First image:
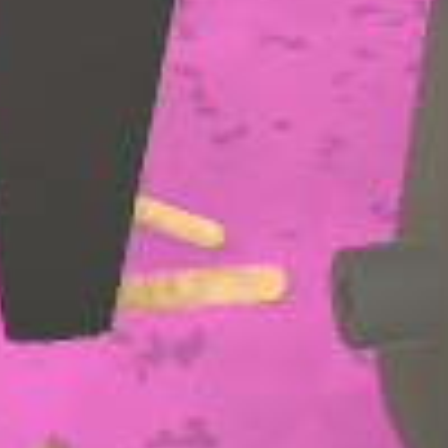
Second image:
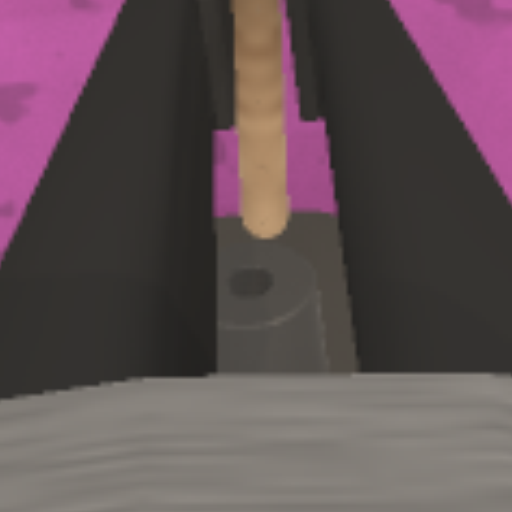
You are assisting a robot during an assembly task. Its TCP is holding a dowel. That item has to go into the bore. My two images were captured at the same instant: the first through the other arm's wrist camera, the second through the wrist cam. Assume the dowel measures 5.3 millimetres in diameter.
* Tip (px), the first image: (286, 280)
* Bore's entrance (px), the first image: (344, 300)
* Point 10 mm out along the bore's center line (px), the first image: (281, 308)
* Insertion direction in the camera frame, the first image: [0.97, -0.16, 0.18]
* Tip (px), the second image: (265, 233)
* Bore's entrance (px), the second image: (249, 281)
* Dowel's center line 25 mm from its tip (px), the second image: (257, 39)
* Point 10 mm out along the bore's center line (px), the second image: (239, 210)
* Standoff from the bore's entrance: 8.6 mm
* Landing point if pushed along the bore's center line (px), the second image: (274, 294)
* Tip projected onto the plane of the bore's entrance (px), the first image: (341, 273)

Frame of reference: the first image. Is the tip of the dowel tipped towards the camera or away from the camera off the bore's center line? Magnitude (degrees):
Towards, 4°

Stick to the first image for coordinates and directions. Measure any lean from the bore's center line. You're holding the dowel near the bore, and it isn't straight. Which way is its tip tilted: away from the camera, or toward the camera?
toward

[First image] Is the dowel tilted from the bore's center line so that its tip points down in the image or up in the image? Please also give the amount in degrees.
Down, 3°

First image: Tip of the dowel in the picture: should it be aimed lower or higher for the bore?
higher
